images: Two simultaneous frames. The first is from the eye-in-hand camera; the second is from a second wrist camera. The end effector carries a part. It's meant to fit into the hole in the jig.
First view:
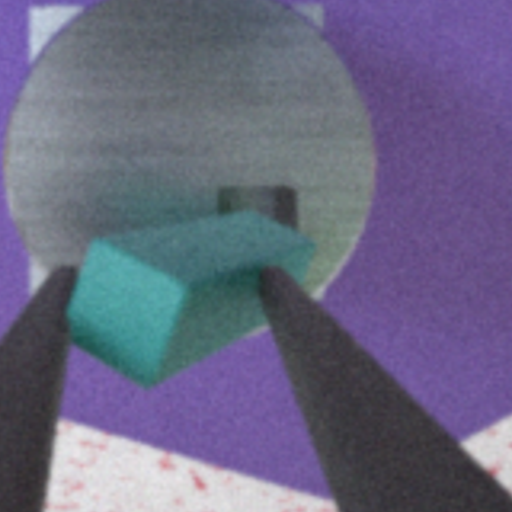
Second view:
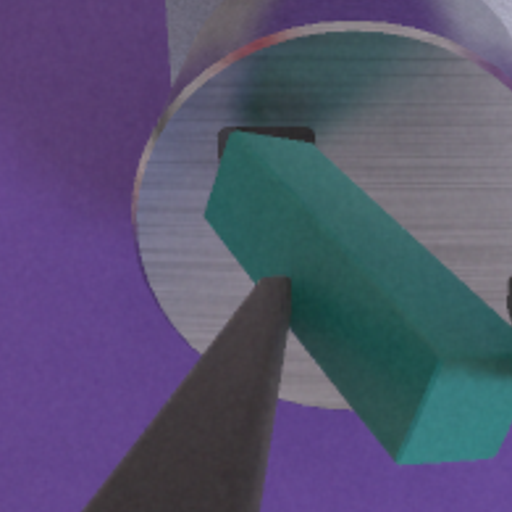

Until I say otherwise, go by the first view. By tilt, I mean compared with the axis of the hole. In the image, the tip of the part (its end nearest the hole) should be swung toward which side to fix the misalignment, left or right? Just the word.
left

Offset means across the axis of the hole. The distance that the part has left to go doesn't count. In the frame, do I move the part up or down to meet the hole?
up

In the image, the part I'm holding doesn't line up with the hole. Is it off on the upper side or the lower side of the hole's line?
lower

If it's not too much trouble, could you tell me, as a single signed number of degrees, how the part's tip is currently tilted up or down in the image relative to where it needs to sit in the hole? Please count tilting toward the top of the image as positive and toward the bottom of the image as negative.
-2°

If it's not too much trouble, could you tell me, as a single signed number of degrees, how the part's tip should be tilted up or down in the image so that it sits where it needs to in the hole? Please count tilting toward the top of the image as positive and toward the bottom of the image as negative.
+2°

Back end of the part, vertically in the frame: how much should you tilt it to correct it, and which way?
2°, down

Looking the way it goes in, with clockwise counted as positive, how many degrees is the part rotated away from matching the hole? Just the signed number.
+21

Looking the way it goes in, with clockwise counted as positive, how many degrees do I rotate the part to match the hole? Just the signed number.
-21

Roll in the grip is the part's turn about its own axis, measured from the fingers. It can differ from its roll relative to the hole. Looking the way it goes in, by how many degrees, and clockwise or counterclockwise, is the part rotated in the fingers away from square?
It's rotated 22° clockwise away from square.

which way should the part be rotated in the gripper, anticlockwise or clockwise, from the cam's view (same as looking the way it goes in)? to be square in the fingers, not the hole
anticlockwise
